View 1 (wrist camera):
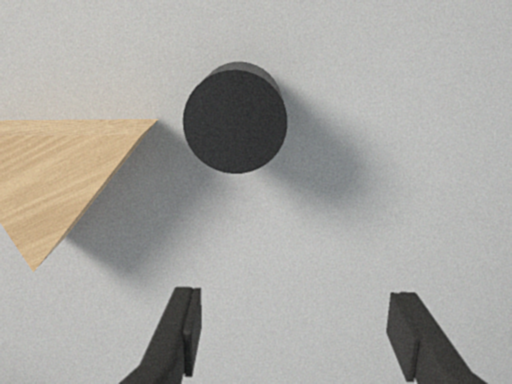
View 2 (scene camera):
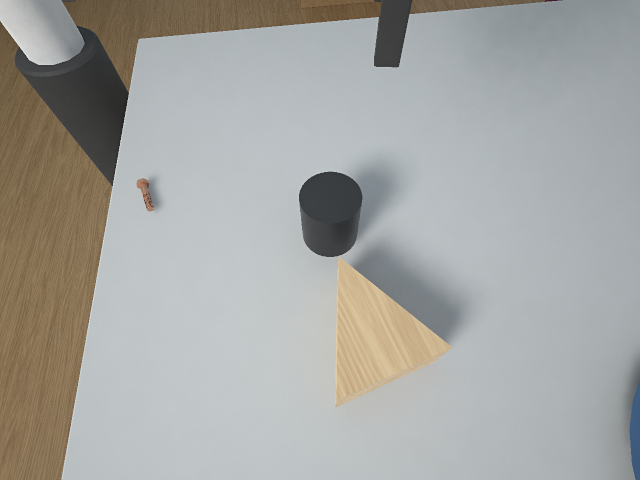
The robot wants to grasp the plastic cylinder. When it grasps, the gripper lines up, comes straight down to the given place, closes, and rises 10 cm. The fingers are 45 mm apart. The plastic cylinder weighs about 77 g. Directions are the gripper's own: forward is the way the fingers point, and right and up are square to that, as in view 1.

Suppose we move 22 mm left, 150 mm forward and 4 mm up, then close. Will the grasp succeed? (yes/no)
no

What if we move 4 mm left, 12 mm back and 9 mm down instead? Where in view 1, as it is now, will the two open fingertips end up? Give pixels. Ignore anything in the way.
(179, 372) and (379, 377)

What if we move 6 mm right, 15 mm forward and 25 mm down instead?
(230, 357) and (388, 361)

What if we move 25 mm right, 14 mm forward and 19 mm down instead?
(298, 342) and (459, 346)

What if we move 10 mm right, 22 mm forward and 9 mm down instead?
(244, 294) and (400, 298)

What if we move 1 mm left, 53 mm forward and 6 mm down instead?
(216, 241) and (347, 244)

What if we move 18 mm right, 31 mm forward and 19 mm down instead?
(272, 311) and (417, 315)
